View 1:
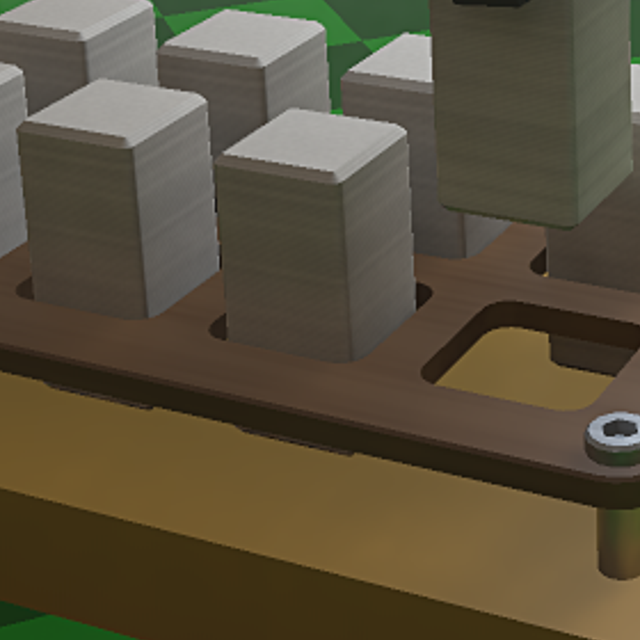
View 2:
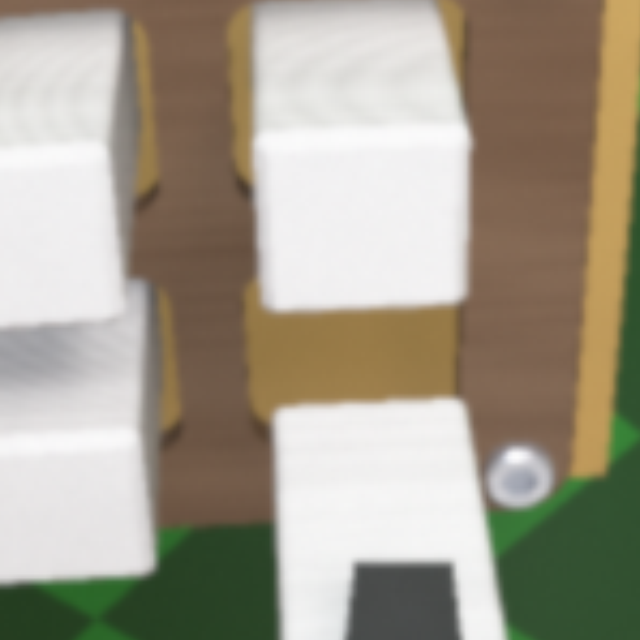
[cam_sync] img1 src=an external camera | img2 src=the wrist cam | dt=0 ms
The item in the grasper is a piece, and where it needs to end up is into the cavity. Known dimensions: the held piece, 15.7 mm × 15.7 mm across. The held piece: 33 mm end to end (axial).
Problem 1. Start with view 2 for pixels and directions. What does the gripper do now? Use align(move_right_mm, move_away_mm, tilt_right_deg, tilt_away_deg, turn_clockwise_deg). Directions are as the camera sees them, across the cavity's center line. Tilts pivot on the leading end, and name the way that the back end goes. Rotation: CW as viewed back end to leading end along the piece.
align(-0.4, 0.8, 0, 0, 0)
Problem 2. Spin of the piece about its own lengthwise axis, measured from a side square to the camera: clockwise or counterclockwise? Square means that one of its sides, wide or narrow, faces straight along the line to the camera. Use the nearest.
Clockwise
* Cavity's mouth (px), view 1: (536, 352)
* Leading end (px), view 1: (537, 194)
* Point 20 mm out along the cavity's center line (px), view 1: (530, 177)
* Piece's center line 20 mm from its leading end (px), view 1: (531, 11)
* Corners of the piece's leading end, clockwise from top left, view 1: (447, 210), (507, 160), (624, 178), (570, 231)
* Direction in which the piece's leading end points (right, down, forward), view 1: [0.02, 0.96, 0.27]
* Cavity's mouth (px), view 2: (353, 358)
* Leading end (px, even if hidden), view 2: (369, 471)
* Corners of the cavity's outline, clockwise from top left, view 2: (241, 273), (462, 263), (458, 437), (252, 447)
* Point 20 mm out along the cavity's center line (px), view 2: (367, 496)
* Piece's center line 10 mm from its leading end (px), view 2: (377, 550)
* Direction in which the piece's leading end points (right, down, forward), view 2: [-0.08, -0.70, 0.71]
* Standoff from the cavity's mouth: 18 mm
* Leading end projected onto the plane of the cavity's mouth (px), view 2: (357, 350)
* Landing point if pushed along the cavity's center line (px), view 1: (542, 349)
